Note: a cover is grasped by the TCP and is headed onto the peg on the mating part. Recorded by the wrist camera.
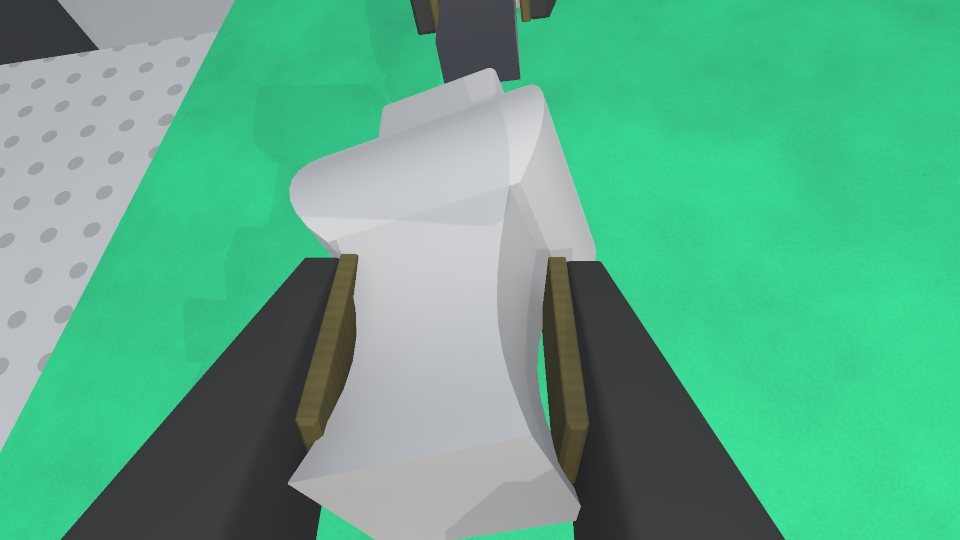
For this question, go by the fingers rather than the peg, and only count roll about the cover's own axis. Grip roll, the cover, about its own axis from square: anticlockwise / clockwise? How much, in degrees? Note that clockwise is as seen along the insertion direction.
21° anticlockwise

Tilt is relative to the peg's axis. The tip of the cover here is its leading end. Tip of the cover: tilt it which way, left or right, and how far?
2° to the right

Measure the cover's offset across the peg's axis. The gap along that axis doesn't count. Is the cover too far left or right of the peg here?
left

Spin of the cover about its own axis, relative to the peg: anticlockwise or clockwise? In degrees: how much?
13° anticlockwise

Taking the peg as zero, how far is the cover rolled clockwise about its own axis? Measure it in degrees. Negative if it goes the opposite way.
-13

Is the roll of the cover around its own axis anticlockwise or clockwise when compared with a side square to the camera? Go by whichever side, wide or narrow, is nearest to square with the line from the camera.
anticlockwise

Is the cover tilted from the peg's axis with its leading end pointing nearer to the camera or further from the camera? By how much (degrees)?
1° further

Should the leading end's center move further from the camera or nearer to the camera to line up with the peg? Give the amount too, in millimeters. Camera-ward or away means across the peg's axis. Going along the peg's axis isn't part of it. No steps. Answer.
0.7 mm further

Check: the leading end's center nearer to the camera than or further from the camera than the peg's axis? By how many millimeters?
0.7 mm nearer

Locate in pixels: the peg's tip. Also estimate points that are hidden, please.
x=478, y=60

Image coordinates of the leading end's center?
x=453, y=123

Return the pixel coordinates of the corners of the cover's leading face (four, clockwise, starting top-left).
x=380, y=106, x=493, y=65, x=522, y=138, x=419, y=172

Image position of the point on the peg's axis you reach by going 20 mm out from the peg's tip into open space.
x=477, y=117

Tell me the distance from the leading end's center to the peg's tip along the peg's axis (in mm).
23.1

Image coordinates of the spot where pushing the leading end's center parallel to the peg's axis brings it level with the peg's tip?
x=458, y=56

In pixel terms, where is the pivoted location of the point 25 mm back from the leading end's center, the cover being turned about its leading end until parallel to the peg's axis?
x=446, y=220
